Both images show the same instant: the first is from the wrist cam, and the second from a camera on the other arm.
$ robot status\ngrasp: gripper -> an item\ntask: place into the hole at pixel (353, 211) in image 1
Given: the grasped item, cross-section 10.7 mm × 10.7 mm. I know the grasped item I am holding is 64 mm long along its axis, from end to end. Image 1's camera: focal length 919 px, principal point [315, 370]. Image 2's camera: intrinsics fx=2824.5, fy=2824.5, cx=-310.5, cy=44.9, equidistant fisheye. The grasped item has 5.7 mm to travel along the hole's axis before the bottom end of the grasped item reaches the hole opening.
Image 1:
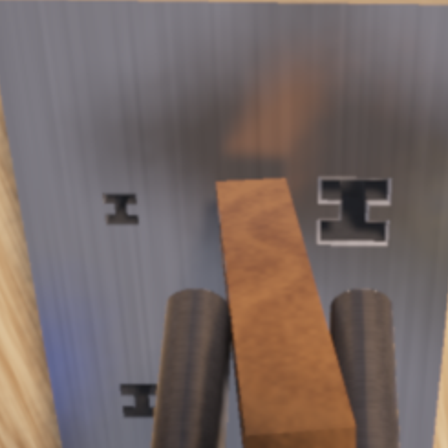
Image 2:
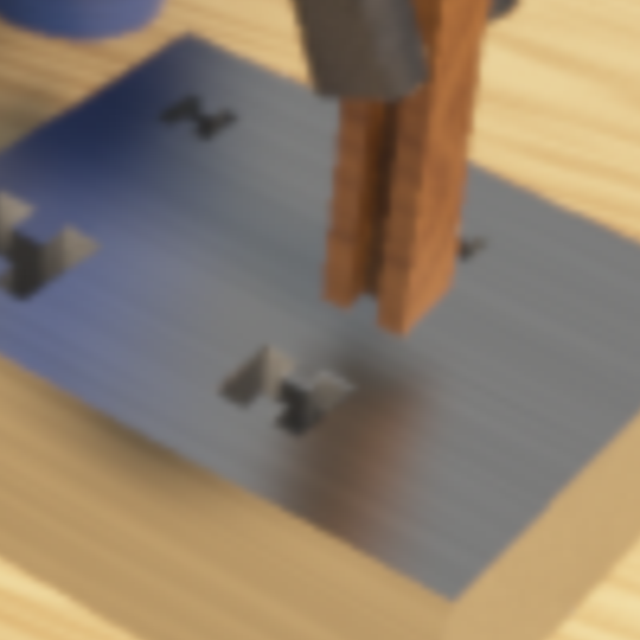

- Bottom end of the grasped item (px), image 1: [252, 212]
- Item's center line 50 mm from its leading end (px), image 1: [286, 392]
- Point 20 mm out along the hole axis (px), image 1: [358, 267]
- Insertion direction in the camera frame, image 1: [0.00, -0.55, 0.84]
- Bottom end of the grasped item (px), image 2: [386, 291]
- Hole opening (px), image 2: [284, 389]
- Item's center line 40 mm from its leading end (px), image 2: [419, 4]
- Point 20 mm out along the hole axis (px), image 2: [311, 240]
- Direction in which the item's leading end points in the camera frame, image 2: [0.07, 0.79, 0.61]
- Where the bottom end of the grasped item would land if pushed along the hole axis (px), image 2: [378, 331]
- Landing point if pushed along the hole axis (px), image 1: [254, 198]

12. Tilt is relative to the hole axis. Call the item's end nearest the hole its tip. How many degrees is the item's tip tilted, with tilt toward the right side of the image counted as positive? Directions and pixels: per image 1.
-7.7°

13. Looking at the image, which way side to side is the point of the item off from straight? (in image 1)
Left

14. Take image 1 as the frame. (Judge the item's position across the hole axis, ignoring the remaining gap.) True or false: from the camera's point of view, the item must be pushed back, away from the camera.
True

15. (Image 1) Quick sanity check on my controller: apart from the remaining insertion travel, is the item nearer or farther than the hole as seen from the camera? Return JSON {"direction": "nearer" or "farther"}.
{"direction": "nearer"}

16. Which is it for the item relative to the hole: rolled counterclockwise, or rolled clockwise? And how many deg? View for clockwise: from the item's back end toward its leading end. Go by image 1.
Counterclockwise, 0.7°
